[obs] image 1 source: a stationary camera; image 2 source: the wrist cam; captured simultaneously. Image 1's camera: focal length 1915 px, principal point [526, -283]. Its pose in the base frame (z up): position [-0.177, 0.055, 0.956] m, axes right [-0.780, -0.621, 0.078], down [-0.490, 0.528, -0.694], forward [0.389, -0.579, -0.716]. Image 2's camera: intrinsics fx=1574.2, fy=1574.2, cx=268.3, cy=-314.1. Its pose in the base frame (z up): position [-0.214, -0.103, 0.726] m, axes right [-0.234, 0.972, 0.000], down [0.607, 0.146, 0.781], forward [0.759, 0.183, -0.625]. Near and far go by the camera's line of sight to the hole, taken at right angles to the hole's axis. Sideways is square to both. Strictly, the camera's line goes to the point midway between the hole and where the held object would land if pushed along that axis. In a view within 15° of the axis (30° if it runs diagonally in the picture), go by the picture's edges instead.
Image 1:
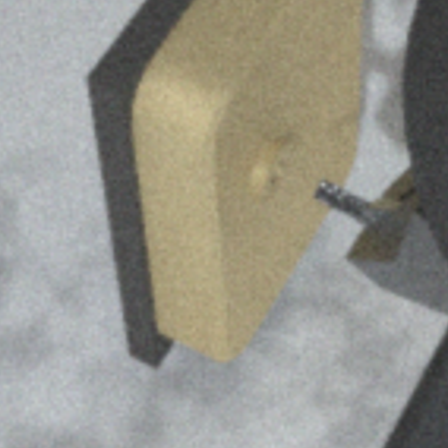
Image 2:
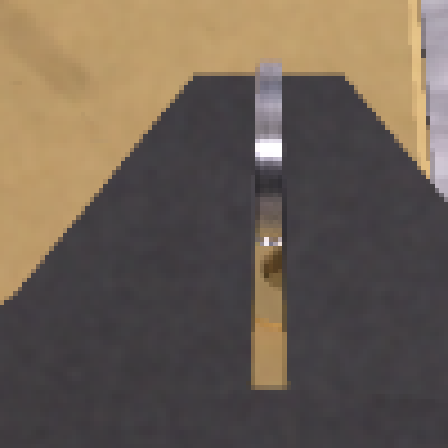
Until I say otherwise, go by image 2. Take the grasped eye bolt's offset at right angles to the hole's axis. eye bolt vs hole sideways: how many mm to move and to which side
1.5 mm, right
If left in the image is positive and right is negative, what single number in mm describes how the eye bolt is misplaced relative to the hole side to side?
+1.5 mm
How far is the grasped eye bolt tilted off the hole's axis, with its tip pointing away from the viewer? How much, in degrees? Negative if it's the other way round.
-5
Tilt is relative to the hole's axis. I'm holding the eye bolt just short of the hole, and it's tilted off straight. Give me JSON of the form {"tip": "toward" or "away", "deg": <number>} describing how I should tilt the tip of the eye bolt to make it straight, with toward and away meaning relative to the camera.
{"tip": "away", "deg": 5}
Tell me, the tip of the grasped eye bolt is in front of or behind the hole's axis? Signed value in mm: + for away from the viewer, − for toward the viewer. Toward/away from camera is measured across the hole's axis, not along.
1.4
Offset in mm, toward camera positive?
-1.4 mm
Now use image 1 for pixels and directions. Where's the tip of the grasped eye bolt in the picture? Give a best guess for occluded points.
[318, 188]
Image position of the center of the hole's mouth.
[277, 173]
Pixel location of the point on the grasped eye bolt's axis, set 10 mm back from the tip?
[370, 215]
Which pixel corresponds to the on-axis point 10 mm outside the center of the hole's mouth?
[330, 198]
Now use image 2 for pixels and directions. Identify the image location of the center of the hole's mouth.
[283, 266]
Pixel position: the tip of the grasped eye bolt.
[268, 228]
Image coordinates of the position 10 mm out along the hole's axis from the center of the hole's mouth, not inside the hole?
[284, 231]
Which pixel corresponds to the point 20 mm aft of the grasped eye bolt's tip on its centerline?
[268, 129]
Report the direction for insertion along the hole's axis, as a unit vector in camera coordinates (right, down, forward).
[0.00, 0.62, 0.78]
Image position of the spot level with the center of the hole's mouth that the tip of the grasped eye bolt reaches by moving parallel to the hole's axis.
[268, 252]
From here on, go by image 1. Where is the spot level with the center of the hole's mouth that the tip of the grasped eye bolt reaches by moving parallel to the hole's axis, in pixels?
[281, 170]
